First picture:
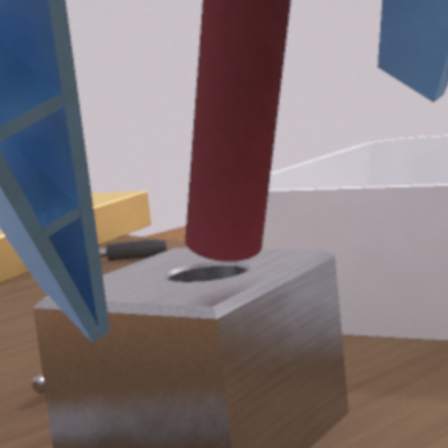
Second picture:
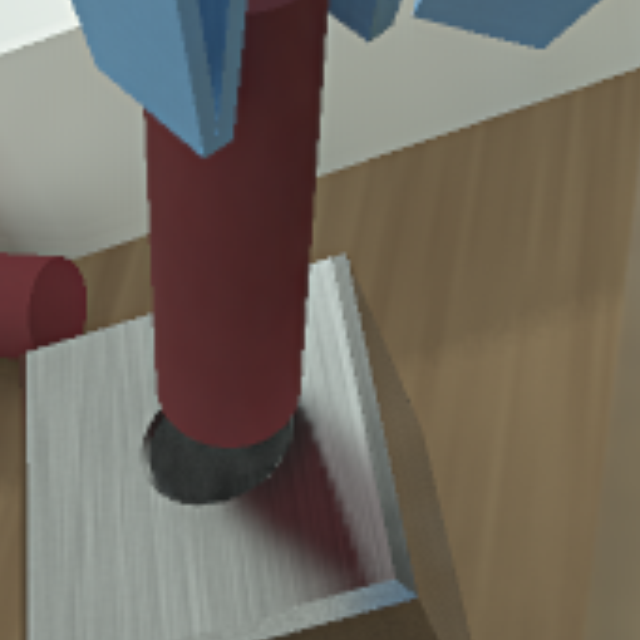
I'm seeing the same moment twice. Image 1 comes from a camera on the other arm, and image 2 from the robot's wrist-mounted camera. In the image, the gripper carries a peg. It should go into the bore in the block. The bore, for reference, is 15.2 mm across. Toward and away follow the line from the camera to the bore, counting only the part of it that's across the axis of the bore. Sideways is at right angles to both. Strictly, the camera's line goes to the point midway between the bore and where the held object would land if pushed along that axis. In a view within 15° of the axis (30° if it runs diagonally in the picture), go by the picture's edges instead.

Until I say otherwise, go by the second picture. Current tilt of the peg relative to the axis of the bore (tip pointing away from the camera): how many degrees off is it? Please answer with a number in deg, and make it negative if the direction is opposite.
15
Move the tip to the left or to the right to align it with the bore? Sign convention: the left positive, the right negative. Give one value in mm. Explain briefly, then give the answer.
Tip at [228, 383], bore at [216, 436]
Gap along the axis ≈ 5.2 mm
Pushed straight in, it lands at [245, 415]
Its miss has a component of 35.3 px to the right
Scale that way ≈ 9.85 px/mm
Offset = 35.3 / 9.85 = 3.6 mm
So: 3.6
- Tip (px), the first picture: [223, 242]
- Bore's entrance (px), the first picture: [207, 271]
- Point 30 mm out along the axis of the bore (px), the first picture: [189, 111]
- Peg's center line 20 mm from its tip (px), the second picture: [230, 265]
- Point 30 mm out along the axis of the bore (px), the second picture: [107, 240]
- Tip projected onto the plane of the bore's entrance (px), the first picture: [226, 269]
